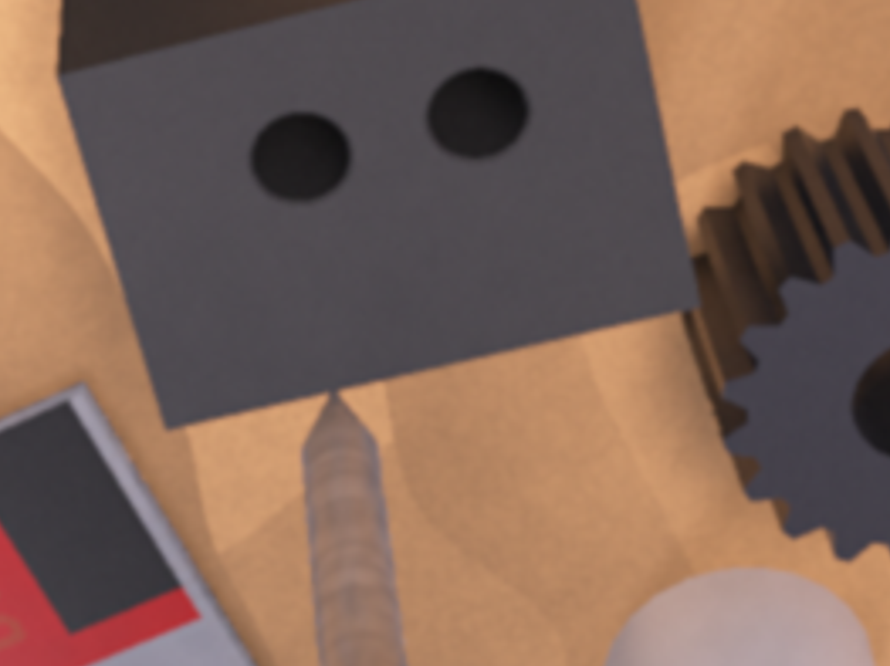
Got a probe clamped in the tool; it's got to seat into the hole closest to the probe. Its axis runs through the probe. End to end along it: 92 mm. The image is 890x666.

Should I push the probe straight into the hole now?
Yes. It's lined up and straight, so guide it straight in.
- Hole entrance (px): (301, 159)
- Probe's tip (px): (334, 396)
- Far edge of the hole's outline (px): (306, 202)
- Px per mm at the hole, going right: 14.7
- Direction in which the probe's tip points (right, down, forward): [0.05, -0.49, 0.87]
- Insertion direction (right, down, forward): [0.04, -0.49, 0.87]
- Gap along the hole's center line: 34.0 mm
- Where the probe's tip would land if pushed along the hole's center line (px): (306, 152)
